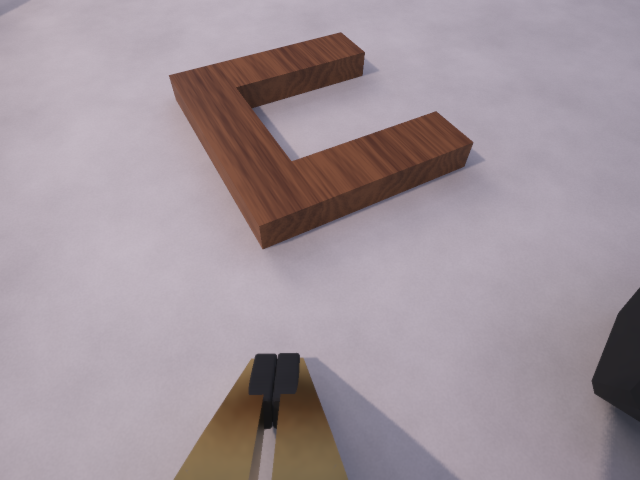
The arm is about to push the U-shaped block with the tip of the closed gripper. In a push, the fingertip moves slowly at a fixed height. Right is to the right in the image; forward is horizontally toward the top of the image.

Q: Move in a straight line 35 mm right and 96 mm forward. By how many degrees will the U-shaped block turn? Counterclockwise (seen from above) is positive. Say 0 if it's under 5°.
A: 15

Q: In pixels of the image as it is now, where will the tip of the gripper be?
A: (364, 168)

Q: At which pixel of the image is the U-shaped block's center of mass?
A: (293, 124)

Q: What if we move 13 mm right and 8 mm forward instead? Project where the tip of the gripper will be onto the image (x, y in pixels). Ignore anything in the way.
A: (318, 342)
